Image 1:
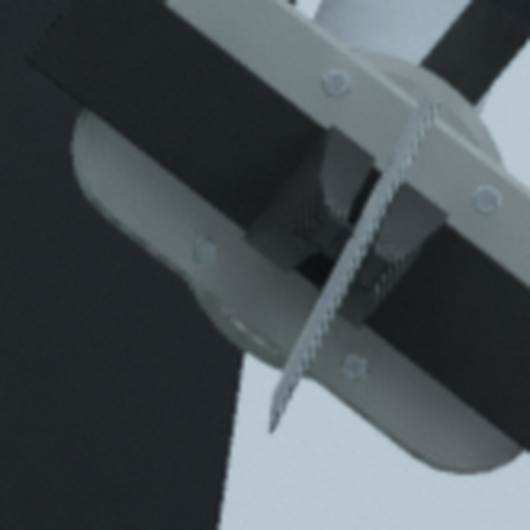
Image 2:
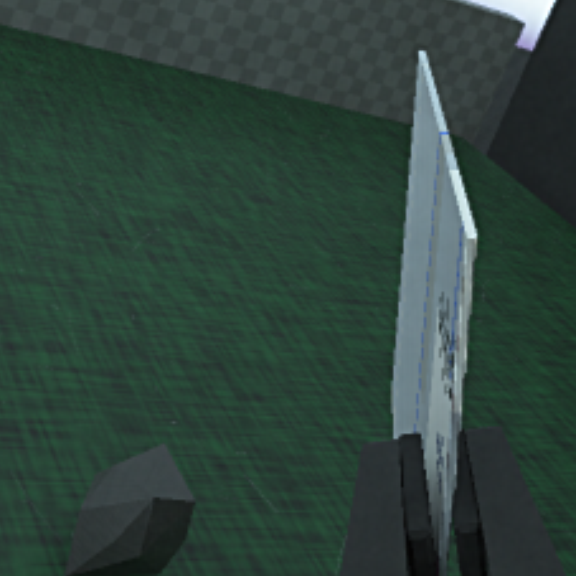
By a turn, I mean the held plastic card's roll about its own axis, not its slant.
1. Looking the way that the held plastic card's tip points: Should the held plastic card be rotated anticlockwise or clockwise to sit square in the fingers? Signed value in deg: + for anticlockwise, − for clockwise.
11
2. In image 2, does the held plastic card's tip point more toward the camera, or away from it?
Away
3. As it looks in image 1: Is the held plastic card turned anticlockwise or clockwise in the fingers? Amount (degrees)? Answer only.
Anticlockwise, 11 degrees
